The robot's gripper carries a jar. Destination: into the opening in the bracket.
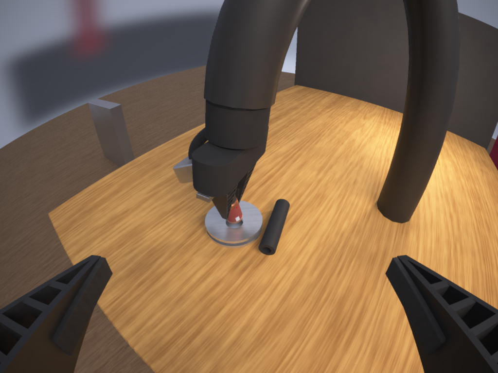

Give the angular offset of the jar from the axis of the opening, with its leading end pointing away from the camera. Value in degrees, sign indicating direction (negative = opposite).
2
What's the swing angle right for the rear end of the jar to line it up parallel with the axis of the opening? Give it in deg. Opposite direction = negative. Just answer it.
12
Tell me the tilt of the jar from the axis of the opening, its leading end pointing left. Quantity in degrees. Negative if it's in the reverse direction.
-12
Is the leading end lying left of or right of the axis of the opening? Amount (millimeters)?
1.6 mm right
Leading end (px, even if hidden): (235, 218)
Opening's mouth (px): (234, 221)
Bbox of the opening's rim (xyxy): [225, 215, 243, 228]
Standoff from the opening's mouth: 6.3 mm
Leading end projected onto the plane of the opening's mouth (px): (235, 221)
